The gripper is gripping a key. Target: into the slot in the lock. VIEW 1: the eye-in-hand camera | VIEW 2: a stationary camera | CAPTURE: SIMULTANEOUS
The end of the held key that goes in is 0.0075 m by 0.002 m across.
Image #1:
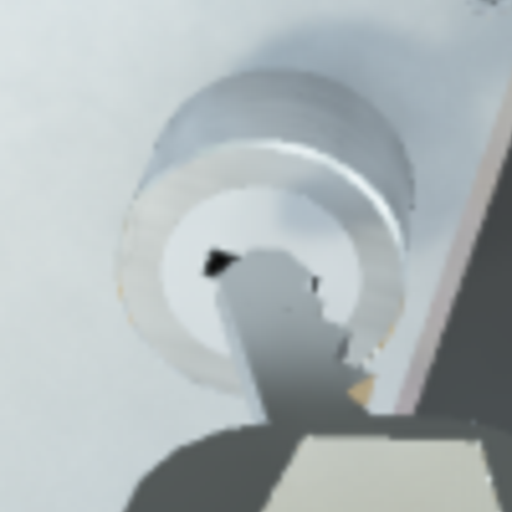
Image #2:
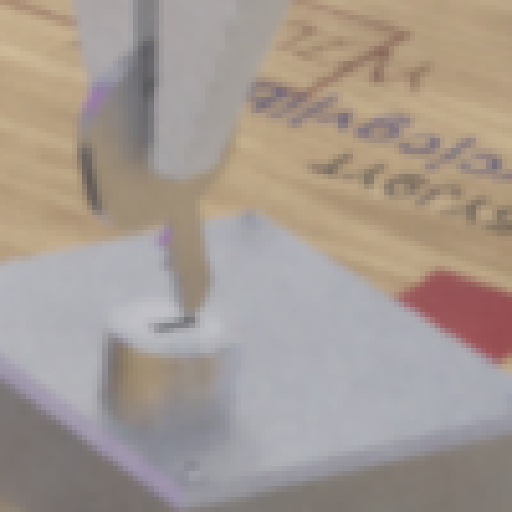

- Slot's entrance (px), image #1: (261, 276)
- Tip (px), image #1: (265, 262)
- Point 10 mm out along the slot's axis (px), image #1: (242, 355)
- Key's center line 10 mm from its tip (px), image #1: (299, 352)
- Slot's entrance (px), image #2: (175, 324)
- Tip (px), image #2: (192, 310)
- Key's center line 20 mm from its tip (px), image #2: (171, 198)
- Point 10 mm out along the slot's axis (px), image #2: (183, 262)
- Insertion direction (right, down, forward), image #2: [-0.03, 0.85, 0.53]
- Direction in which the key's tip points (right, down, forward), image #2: [0.25, 0.72, 0.64]
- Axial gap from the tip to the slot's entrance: 3.7 mm
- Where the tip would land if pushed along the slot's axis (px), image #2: (189, 333)
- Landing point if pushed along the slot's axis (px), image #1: (271, 235)
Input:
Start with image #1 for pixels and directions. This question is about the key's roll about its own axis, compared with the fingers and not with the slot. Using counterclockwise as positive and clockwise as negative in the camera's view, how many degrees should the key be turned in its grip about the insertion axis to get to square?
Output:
+8°
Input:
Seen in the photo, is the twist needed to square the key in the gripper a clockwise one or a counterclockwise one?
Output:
It's a counterclockwise twist.
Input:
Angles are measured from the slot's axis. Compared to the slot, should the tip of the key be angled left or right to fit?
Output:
Right.
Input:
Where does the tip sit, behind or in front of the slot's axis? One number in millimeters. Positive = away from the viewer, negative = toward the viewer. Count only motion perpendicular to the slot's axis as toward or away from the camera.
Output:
-3.2
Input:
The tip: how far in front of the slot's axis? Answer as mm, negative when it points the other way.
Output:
3.2
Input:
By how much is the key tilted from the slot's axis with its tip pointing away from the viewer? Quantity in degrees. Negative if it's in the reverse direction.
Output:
-1
